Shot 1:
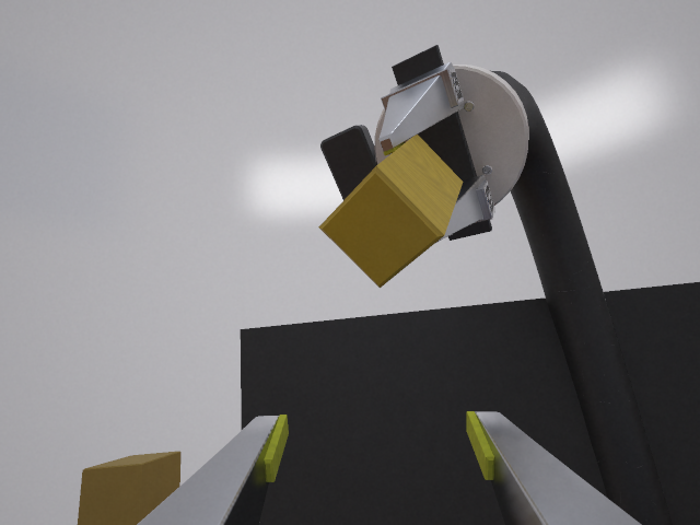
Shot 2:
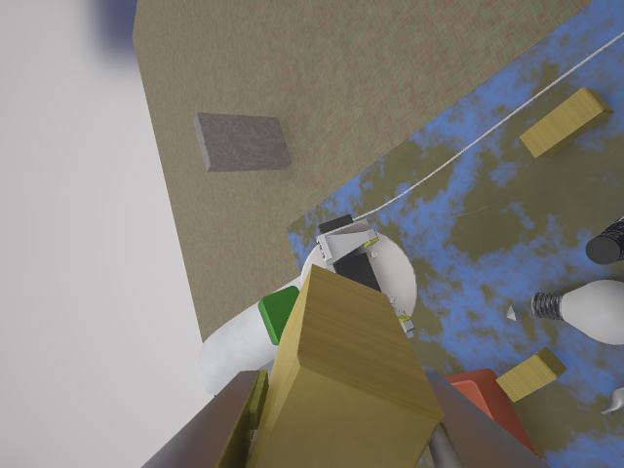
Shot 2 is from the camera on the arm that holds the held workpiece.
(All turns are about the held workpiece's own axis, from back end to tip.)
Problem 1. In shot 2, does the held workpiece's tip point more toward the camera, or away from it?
Away
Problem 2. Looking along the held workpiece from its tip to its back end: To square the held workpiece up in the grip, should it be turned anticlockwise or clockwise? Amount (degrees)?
Clockwise, 25 deg
